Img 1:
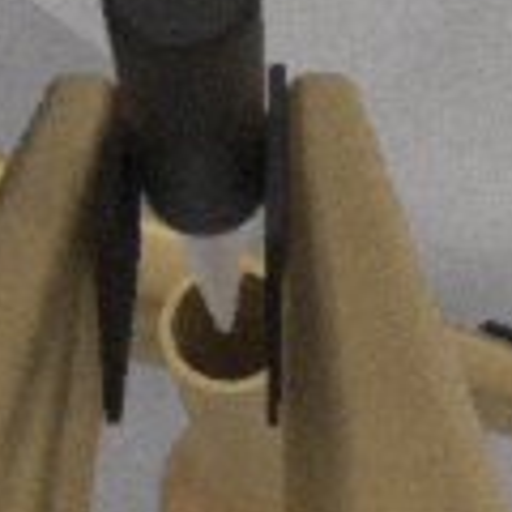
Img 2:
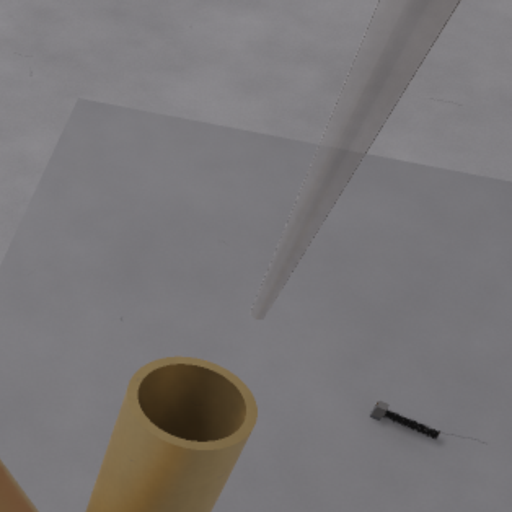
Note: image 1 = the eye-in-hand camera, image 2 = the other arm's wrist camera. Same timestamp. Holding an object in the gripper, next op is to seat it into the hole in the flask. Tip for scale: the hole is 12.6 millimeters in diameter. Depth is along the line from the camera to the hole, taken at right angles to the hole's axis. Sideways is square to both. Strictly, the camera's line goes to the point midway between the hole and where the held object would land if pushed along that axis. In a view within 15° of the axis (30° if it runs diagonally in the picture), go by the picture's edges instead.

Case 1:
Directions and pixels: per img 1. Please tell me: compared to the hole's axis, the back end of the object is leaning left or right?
right
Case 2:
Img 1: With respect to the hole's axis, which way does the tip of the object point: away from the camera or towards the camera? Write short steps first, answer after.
If it were straight, the object would be seen about 22° from end-on
It's seen about 14° from end-on
Its back end leans 22 - 14 = 8° towards the camera, so its tip points away from the camera
=> away
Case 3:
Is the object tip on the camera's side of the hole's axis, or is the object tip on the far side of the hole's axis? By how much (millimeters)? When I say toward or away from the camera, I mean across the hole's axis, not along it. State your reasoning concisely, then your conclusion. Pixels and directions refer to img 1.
Img 1: tip at (225, 324), hole at (230, 325)
Img 2: tip at (257, 315), hole at (191, 401)
Let g be the gap along the axis, d the offset away from img 1's camera, and s the offset to the right in img 1
s ≈ -0.6 mm
In img 1 it looks 0.2 mm out along the axis: 0.38 g + 0.92 d = 0.2
In img 2 it looks 11.4 mm out along the axis: 0.7 g - 0.62 d + 0.35 s = 11.4
Solving: g = 12.3 mm, d = -4.9 mm
=> 4.9 mm to the camera's side
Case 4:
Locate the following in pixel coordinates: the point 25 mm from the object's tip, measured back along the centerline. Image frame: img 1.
(216, 258)
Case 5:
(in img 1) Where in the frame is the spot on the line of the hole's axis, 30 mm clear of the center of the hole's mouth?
(199, 206)
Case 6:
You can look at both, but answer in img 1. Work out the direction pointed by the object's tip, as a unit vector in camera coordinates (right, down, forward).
[0.00, 0.28, 0.96]
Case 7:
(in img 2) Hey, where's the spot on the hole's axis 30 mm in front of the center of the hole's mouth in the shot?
(275, 199)
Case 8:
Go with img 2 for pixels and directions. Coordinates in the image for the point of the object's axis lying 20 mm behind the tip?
(339, 154)
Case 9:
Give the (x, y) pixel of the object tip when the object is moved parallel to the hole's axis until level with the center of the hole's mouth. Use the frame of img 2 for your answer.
(224, 388)
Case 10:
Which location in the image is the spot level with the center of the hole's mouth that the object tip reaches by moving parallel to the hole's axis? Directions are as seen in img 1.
(236, 368)
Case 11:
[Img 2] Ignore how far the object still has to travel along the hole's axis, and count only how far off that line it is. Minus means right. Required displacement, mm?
2.8 mm
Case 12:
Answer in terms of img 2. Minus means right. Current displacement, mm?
-2.8 mm
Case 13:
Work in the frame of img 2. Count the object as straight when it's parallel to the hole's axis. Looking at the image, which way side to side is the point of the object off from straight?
Left
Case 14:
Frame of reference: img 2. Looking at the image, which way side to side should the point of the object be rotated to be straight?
Right
